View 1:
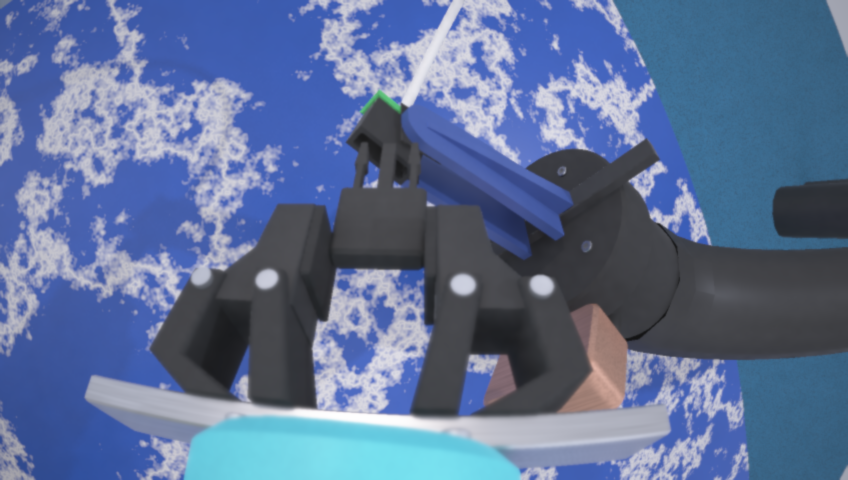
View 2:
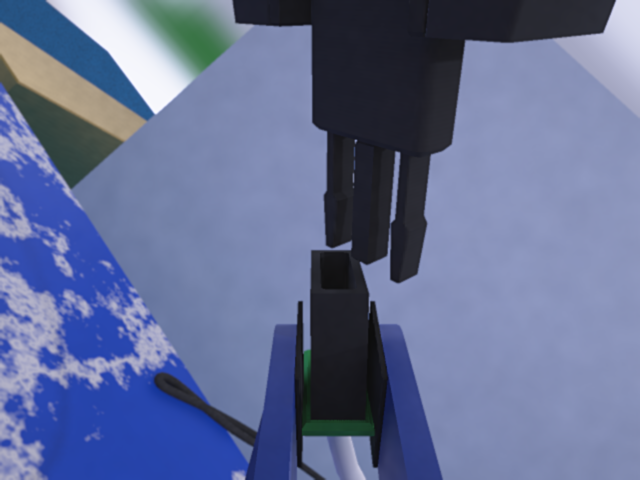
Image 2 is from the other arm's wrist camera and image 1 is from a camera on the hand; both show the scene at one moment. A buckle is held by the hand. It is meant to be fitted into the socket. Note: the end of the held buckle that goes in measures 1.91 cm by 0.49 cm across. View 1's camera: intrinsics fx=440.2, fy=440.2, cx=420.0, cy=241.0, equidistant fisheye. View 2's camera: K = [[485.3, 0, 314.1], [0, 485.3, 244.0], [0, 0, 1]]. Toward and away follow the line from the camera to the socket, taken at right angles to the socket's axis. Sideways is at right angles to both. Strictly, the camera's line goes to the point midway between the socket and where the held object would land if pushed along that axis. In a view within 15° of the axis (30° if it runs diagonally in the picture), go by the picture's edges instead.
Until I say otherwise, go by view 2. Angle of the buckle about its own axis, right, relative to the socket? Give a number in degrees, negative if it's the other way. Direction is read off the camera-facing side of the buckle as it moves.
40
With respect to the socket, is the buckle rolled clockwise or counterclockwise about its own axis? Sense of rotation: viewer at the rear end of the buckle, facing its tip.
counterclockwise
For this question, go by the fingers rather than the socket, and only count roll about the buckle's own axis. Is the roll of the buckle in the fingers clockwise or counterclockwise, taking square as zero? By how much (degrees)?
0°
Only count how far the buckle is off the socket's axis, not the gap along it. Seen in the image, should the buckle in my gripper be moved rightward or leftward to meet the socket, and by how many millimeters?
Leftward, 5 mm
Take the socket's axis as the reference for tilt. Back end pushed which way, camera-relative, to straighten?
Away from the camera.
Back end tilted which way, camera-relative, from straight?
Toward the camera.
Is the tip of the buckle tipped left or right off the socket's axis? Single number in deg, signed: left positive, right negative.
1
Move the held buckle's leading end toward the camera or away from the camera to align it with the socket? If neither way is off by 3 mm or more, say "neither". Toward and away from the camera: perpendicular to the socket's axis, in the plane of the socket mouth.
neither
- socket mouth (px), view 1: [381, 156]
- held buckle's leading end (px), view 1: [390, 148]
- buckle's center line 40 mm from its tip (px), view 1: [377, 252]
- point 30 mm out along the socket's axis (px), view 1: [352, 216]
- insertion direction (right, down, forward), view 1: [0.18, -0.67, 0.72]
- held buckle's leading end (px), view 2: [369, 258]
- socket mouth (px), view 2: [336, 268]
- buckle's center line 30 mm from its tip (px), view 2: [380, 71]
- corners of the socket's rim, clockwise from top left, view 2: [319, 252], [348, 252], [357, 289], [320, 289]
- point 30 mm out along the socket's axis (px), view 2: [338, 82]
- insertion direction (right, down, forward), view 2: [0.00, 0.96, 0.27]
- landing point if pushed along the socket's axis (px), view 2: [368, 268]
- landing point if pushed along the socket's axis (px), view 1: [391, 145]
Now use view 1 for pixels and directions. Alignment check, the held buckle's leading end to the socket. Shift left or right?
left
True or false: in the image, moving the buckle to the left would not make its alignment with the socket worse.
True
